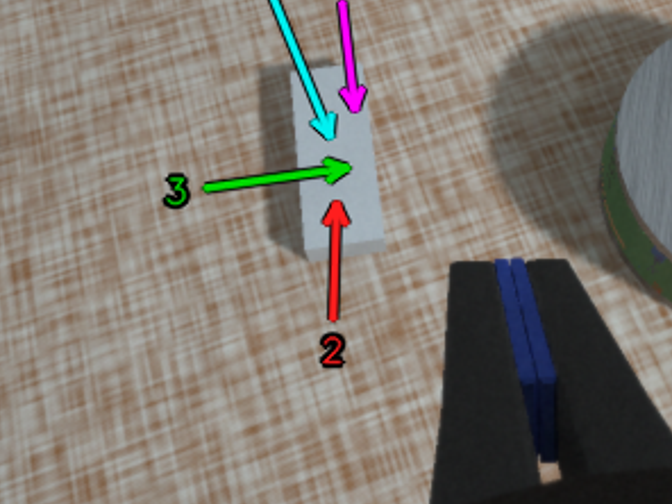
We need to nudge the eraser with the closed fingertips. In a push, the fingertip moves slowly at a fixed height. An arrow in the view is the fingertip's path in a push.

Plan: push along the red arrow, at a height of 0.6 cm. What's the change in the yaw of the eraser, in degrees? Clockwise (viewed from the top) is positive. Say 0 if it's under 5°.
0
